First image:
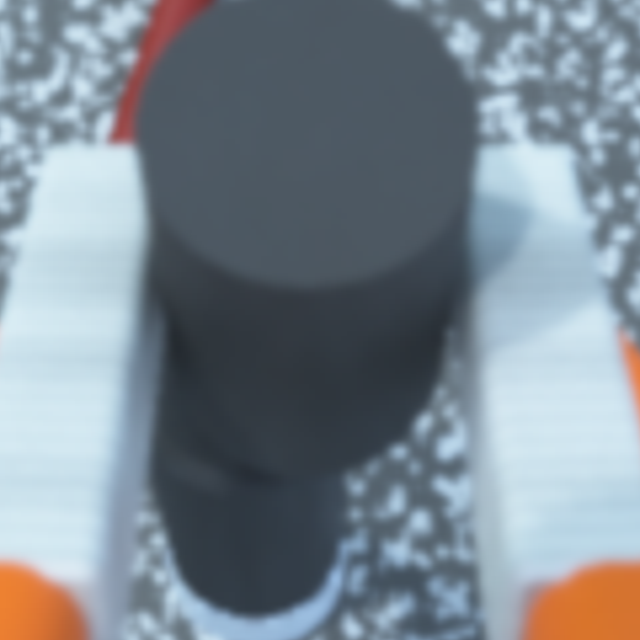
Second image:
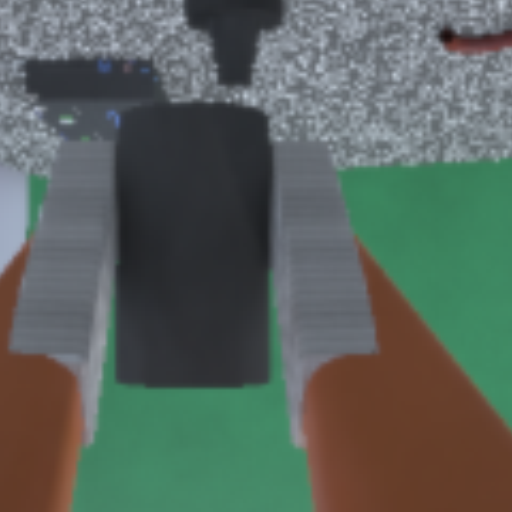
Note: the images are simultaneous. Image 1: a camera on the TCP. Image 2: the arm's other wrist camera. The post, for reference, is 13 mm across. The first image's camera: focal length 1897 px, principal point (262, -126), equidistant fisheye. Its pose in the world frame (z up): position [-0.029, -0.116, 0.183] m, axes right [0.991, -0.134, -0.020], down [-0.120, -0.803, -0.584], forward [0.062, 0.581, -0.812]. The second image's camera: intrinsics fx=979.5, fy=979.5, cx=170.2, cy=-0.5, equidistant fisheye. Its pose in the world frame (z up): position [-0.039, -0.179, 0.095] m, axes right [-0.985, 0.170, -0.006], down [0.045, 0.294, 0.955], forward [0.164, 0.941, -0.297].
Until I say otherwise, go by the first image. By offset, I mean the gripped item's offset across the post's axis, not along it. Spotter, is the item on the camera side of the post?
Yes
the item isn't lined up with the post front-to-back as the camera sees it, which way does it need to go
back, away from the camera
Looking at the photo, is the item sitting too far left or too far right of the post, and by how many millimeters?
Too far right, 4.4 mm
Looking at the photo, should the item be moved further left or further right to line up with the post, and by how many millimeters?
Further left, 4.4 mm
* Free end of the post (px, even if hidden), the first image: (232, 286)
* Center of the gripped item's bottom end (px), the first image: (307, 350)
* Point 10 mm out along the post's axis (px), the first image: (227, 220)
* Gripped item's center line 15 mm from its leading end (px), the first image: (307, 249)
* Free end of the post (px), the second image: (234, 84)
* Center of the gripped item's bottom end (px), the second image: (193, 115)
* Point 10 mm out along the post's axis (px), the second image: (235, 169)
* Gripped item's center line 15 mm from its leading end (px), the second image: (193, 252)
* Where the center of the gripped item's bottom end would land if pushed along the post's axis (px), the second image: (193, 72)
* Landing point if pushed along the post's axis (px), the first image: (307, 378)
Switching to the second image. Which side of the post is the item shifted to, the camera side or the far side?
The camera side, 6.4 mm.
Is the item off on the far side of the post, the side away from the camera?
No
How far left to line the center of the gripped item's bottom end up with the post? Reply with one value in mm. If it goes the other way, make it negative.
-4.6
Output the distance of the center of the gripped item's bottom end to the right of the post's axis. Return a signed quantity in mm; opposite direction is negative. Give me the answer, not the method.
-4.6
